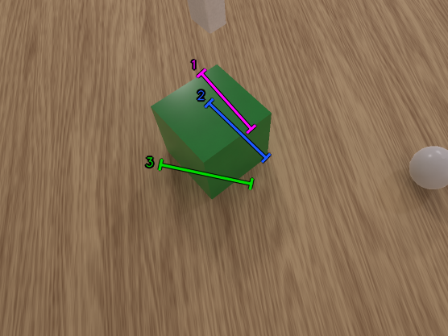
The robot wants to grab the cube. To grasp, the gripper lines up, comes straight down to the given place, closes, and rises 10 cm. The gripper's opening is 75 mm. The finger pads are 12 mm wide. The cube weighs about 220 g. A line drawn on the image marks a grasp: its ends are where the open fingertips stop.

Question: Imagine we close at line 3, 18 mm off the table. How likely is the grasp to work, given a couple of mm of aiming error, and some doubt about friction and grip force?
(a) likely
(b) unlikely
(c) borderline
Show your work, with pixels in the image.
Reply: Open fingertips: (160, 164) and (251, 183)
Way in: clear.
The fingers overlap it by 45 mm from their tips.
They meet a corner or a slope.
That's too steep for friction to hold.
Answer: b
